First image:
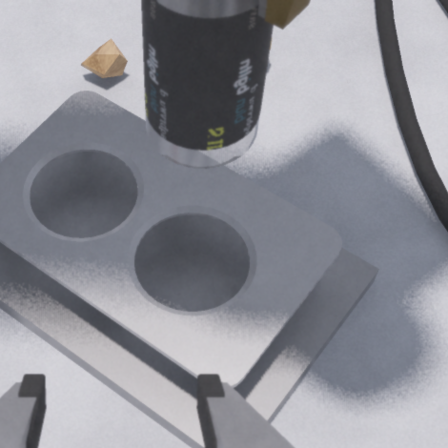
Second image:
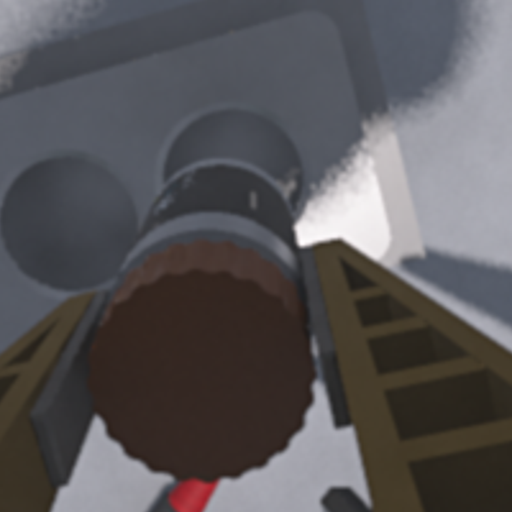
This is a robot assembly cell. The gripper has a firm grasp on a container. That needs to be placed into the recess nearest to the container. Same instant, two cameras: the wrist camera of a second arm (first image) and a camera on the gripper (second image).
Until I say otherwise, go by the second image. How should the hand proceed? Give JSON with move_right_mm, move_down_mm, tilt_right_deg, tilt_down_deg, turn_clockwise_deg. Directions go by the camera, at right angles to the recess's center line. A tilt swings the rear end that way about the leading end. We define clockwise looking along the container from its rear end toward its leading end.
{"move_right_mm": 0.6, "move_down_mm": 2.1, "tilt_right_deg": 0, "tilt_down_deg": 0, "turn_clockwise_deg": 0}
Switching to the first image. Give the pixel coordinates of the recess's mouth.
(191, 258)
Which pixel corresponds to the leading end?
(201, 129)
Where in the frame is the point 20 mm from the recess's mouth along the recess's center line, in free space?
(193, 218)
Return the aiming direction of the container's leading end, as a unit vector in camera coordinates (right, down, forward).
[0.05, 0.49, 0.87]
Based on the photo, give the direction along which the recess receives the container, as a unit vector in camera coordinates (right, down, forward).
[0.06, 0.48, 0.87]
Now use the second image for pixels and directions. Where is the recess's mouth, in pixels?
(233, 180)
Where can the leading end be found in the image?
(222, 227)
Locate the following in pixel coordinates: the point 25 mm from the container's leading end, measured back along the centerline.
(216, 267)
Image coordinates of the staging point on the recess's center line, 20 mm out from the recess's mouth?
(230, 199)
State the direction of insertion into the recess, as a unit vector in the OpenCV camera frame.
[0.00, -0.25, 0.97]
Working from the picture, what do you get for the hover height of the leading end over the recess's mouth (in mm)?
53 mm
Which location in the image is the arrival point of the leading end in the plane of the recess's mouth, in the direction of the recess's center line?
(230, 171)
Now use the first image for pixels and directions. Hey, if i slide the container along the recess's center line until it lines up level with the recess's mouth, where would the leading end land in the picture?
(196, 253)
